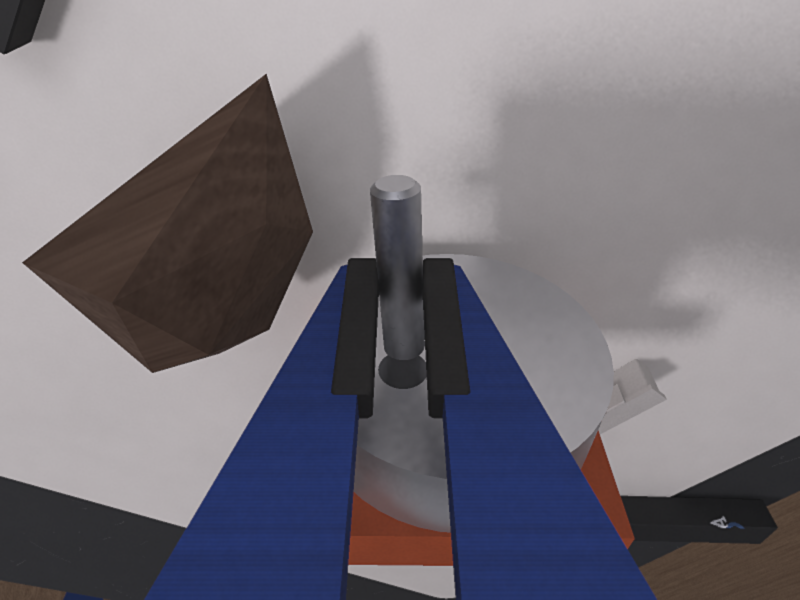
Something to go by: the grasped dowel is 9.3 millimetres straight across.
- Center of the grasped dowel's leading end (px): (404, 349)
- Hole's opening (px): (403, 369)
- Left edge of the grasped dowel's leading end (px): (388, 349)
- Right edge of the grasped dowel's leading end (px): (420, 348)
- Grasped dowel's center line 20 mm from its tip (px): (400, 277)
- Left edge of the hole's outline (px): (378, 369)
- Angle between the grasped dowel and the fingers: 94 deg
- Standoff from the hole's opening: 2.3 mm
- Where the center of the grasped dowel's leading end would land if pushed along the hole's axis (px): (404, 356)
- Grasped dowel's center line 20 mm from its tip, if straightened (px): (404, 280)

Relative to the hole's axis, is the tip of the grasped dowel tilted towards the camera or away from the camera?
Towards

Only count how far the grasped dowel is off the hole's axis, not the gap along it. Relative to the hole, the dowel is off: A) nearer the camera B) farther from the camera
B

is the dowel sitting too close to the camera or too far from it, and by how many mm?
too far from the camera, 4.0 mm

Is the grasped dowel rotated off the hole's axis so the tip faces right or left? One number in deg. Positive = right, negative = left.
3
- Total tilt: 4 deg
